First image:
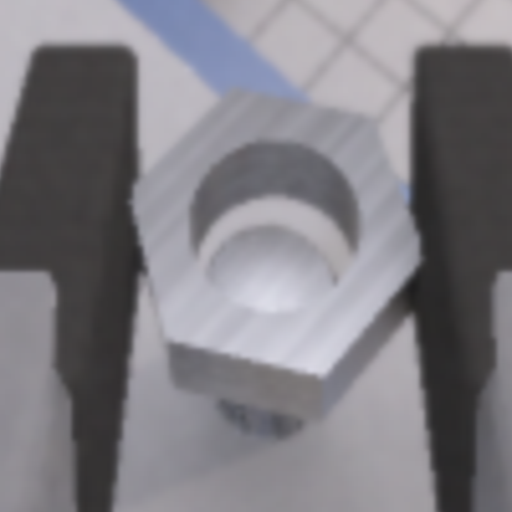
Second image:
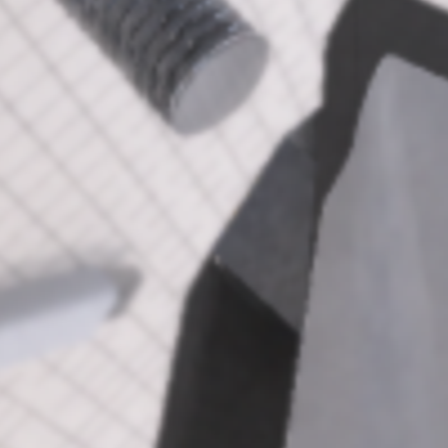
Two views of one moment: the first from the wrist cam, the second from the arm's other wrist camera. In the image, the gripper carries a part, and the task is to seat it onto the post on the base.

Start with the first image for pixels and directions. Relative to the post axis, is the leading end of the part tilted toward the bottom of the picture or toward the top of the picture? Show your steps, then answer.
Leading end at (274, 276)
10 mm back along its center line: (274, 211)
If it were straight, that would be at (275, 239)
The difference has a component of 28.2 px toward the top of the picture
At about 17.57 px/mm, that's 28.2 / 17.57 = 1.6 mm
Its back end leans asin(1.6 / 10) = 9° that way, so its leading end points toward the bottom of the picture
Answer: down

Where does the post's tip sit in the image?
(268, 296)

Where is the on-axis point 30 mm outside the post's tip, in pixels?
(270, 177)

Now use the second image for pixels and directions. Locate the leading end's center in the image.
(293, 175)

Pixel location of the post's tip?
(223, 87)

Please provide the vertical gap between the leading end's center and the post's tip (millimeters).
9.0 mm

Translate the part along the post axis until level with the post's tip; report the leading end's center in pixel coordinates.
(215, 92)

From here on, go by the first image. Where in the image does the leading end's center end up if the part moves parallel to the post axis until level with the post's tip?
(273, 306)

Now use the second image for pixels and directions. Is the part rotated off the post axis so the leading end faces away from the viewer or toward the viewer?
toward

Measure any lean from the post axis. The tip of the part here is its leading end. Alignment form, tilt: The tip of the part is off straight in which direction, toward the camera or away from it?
The tip is off straight by 7° toward the camera.
